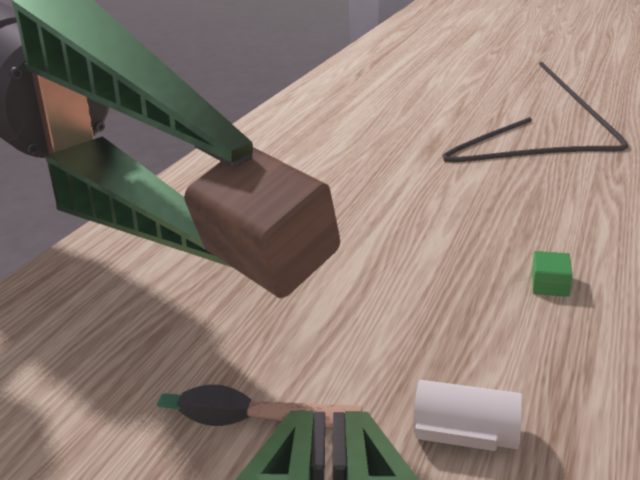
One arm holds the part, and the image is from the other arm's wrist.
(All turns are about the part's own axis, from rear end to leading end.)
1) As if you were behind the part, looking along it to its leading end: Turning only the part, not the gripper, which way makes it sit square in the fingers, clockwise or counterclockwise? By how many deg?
counterclockwise, 16.2°
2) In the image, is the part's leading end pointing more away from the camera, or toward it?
toward
